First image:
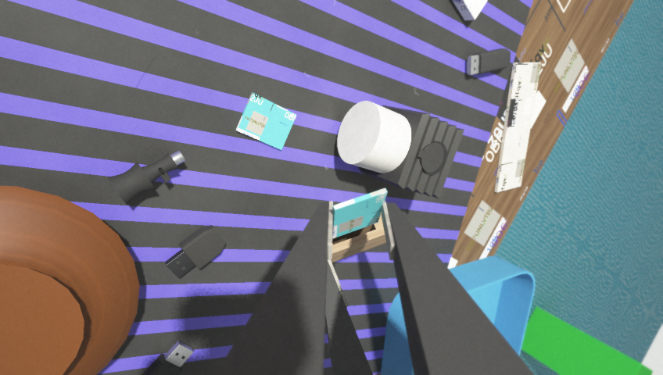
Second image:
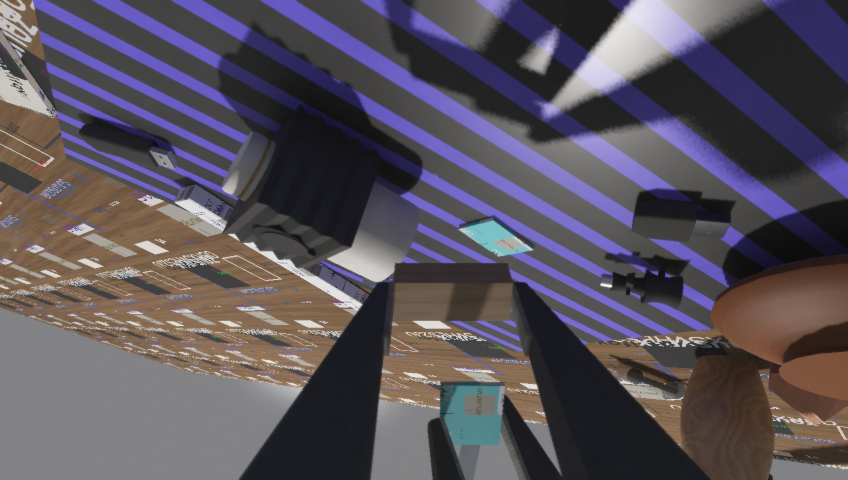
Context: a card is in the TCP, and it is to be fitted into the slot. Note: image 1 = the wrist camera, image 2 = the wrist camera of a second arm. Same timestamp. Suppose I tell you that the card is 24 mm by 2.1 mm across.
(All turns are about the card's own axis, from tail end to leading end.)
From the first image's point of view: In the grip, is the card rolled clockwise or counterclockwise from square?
counterclockwise

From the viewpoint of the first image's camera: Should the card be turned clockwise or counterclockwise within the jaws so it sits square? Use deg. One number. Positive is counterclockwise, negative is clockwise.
-22.2

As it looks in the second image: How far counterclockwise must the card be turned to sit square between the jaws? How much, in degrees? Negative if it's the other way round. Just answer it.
22.2
